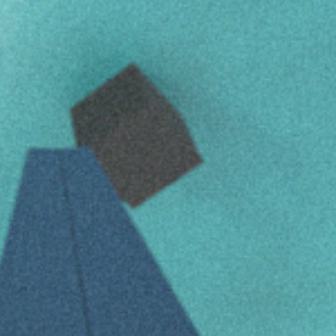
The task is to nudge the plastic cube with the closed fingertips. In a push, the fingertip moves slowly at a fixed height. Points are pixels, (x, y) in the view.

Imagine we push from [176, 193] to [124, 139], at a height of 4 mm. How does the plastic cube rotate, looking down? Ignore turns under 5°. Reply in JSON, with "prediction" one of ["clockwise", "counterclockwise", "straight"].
{"prediction": "clockwise"}
